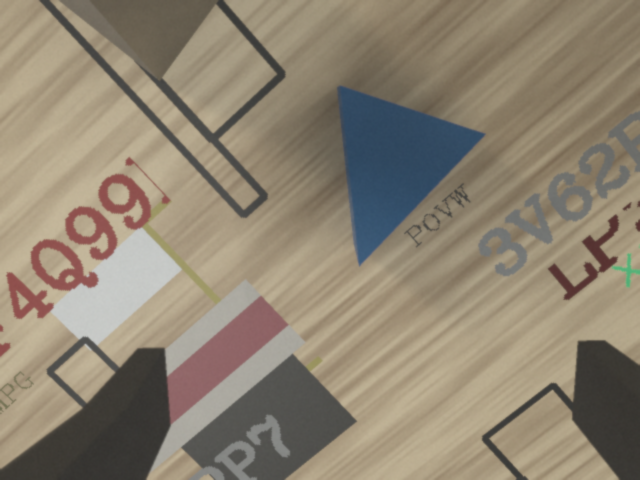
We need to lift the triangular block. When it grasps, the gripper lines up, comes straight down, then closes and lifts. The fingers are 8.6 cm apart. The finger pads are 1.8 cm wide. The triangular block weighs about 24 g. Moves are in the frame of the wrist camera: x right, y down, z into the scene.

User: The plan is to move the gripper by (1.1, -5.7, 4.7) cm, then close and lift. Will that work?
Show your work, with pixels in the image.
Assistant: Open fingertips: (245, 148) and (545, 143)
Their height above the table: 1.7 cm
Way in: clear.
The fingers overlap it by 1.1 cm from their tips.
Width at the pads: 3.8 cm
Once gripped, the pads press on it head-on.
Weight: about 24 g
Center of mass: (389, 159), 0.7 cm horizontally from the middle of where it's gripped
The pads can hold that.
Answer: Yes.
